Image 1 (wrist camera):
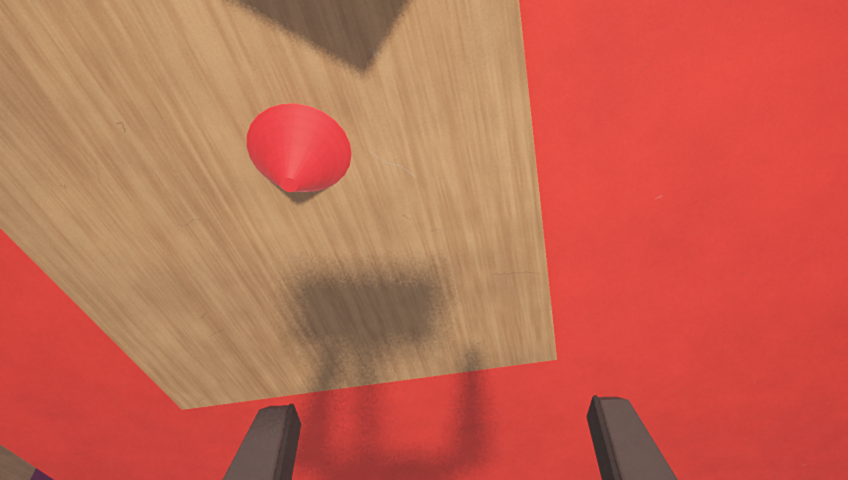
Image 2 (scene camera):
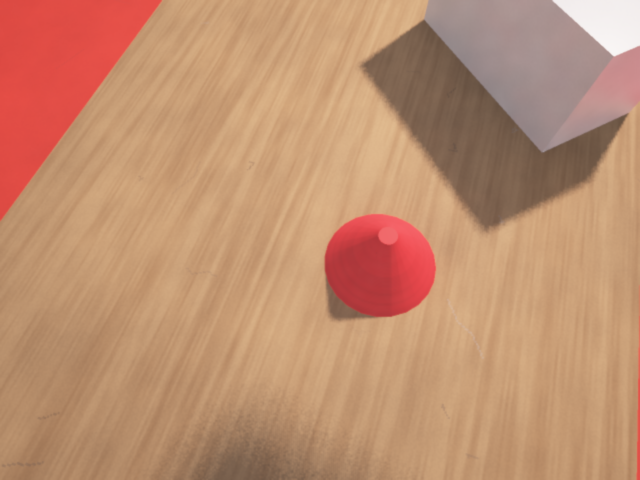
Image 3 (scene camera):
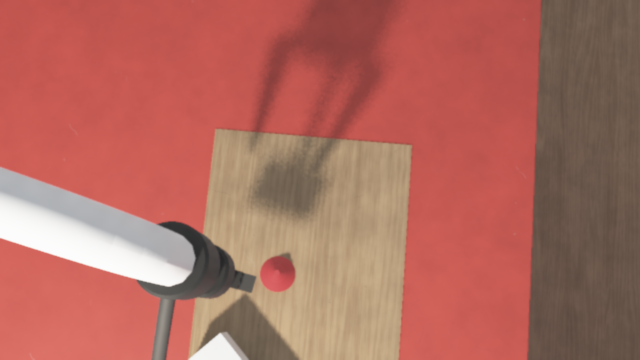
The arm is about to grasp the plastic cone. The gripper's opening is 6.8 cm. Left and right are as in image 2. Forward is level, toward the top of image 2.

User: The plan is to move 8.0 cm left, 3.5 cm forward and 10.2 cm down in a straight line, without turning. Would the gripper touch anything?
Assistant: No
